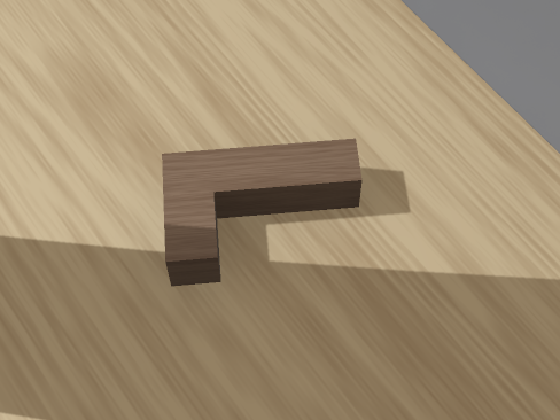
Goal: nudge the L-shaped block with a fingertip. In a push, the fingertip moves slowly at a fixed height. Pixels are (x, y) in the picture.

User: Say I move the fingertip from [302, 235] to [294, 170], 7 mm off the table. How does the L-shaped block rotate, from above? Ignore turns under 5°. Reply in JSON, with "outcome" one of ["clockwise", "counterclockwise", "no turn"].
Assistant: {"outcome": "counterclockwise"}
